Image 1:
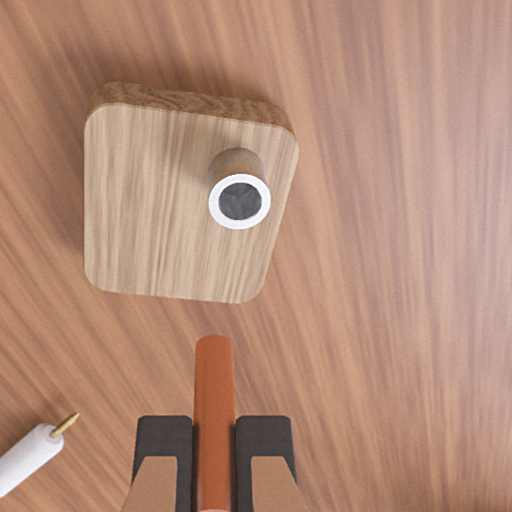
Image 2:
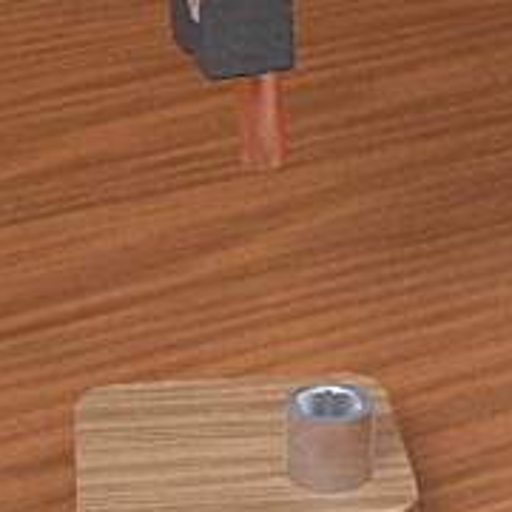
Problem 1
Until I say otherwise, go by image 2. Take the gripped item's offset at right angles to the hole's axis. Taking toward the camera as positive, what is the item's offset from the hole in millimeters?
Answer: -4.5 mm
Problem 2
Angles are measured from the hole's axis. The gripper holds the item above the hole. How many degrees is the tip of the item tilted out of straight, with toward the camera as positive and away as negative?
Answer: +2°
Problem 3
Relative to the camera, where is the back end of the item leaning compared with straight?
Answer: Away from the camera
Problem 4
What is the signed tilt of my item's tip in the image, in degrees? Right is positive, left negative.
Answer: 3°
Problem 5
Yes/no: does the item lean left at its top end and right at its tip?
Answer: yes
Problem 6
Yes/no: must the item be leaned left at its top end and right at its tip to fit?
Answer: no
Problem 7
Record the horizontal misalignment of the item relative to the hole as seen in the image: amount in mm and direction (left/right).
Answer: 8.2 mm left
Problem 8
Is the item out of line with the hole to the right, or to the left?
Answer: left
